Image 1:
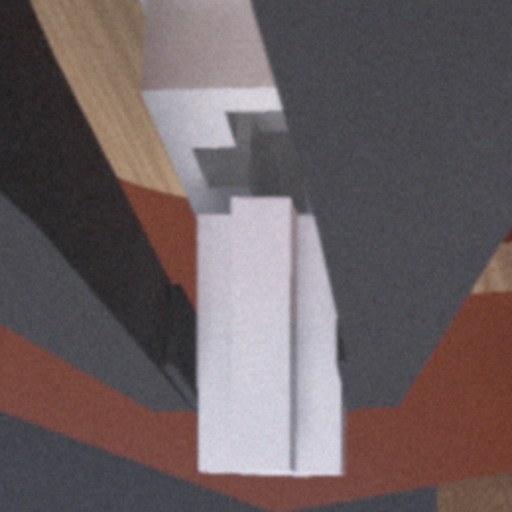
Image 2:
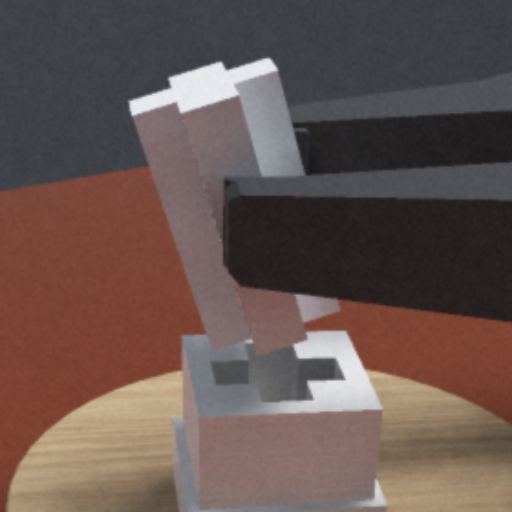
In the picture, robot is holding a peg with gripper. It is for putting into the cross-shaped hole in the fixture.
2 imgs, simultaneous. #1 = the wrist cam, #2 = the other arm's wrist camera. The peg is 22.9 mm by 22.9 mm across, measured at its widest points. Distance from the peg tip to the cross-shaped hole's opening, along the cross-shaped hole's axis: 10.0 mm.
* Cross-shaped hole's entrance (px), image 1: [270, 167]
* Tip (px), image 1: [275, 225]
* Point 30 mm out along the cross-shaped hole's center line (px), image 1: [264, 332]
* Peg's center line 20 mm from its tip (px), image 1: [275, 350]
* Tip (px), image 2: [272, 321]
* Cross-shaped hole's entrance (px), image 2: [277, 370]
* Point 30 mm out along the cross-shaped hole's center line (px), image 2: [283, 205]
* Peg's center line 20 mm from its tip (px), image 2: [239, 211]
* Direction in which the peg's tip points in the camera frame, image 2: [0.24, 0.78, 0.59]
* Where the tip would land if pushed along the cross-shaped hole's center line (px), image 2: [270, 373]
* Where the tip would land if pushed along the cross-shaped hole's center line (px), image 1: [277, 172]

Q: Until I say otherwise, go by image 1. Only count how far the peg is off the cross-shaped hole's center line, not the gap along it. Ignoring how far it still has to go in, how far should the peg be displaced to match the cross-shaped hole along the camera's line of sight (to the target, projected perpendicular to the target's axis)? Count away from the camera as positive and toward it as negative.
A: -1.1 mm

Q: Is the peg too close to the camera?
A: No.

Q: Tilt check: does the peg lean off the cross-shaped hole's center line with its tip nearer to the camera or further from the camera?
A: Nearer

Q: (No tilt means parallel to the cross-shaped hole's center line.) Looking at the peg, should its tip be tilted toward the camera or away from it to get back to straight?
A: away

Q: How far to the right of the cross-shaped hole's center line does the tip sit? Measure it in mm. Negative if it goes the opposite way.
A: 1.2

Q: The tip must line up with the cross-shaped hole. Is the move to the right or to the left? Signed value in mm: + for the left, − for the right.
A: 1.2

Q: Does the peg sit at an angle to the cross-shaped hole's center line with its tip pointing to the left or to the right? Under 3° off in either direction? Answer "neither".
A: neither

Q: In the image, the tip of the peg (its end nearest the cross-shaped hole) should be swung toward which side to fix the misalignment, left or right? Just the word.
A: right
